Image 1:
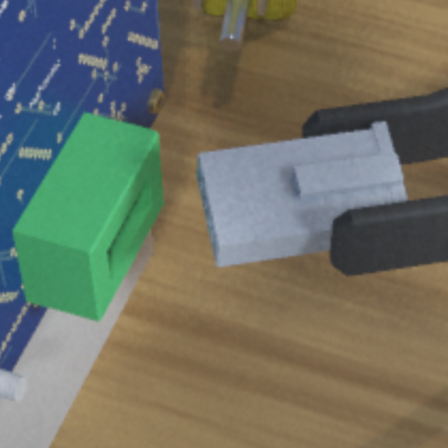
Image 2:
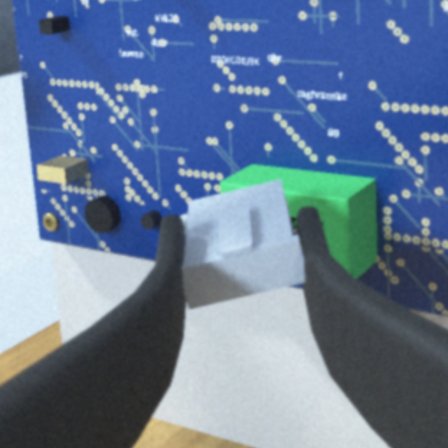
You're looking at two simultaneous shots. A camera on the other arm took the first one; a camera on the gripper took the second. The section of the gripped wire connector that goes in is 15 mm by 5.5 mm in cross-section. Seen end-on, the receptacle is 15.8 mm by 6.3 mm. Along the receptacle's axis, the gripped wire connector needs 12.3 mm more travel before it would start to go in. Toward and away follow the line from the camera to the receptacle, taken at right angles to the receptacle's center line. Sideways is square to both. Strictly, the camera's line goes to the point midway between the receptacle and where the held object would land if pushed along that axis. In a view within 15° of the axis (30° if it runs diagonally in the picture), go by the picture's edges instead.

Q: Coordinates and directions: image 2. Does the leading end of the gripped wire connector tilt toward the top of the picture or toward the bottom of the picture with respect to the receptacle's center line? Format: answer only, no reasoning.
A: up
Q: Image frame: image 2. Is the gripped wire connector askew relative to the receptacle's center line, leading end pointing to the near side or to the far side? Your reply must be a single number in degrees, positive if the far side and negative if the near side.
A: 26
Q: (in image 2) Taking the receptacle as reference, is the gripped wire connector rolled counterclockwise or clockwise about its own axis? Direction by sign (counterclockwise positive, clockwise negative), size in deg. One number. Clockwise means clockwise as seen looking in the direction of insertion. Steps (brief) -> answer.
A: Across its leading end, its midline runs from [193, 216] to [284, 194]
Matched to the receptacle, that would run from [192, 208] to [286, 202]
So it's rolled about 11° counterclockwise
Answer: 11
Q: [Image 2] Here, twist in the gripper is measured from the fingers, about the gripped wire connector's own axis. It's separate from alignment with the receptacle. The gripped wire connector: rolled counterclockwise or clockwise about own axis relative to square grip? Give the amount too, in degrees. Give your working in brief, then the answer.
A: Across its leading end, its midline runs from [193, 216] to [284, 194]
Square in the fingers, that would run from [192, 208] to [286, 202]
So it's rolled about 11° counterclockwise
Answer: counterclockwise, 11°
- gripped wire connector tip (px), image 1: [206, 210]
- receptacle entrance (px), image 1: [130, 227]
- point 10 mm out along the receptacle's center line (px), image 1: [195, 244]
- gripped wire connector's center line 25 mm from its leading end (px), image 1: [383, 184]
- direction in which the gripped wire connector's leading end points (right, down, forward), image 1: [-0.98, 0.16, -0.12]
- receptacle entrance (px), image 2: [282, 232]
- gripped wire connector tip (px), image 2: [239, 205]
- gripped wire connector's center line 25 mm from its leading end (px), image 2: [243, 269]
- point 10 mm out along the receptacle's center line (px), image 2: [253, 252]
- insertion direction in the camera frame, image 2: [0.53, -0.25, 0.81]
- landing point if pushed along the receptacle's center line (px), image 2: [276, 183]
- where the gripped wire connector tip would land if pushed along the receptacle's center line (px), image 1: [123, 188]
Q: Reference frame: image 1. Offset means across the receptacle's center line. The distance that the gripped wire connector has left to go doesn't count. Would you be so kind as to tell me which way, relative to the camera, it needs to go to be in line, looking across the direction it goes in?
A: Away from the camera
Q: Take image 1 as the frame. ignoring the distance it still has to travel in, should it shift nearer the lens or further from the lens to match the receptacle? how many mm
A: further from the lens, 7.2 mm
